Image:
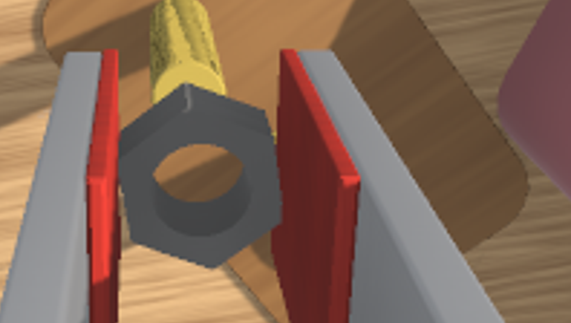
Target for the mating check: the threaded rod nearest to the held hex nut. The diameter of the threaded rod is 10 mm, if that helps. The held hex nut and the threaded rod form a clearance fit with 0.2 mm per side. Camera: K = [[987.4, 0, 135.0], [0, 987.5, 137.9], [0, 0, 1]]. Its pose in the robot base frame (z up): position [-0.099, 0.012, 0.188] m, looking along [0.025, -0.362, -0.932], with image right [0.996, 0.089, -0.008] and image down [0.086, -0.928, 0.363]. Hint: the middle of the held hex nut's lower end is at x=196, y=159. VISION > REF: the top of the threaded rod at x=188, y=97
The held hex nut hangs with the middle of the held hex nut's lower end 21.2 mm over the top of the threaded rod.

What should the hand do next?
It's lined up and straight, so slide it straight on.

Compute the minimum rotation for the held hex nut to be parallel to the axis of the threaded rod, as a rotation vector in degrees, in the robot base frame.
[0, 0, 0]

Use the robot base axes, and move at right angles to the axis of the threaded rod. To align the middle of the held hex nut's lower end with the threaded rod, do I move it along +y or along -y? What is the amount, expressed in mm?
0 mm

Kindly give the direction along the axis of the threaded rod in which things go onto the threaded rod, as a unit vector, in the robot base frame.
[0.00, 0.00, -1.00]

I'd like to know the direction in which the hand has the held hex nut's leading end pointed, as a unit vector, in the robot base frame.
[0.00, 0.00, -1.00]

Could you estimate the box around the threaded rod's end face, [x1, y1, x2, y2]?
[151, 62, 225, 132]

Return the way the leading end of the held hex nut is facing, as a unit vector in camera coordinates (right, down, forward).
[0.01, -0.36, 0.93]

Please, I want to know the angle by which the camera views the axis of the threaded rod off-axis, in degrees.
19.1 deg

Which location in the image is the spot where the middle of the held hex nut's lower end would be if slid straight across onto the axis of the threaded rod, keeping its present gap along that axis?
x=196, y=160

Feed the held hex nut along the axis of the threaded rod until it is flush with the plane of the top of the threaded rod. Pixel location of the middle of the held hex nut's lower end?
x=188, y=97

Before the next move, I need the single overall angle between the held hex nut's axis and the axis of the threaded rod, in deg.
0.0 deg
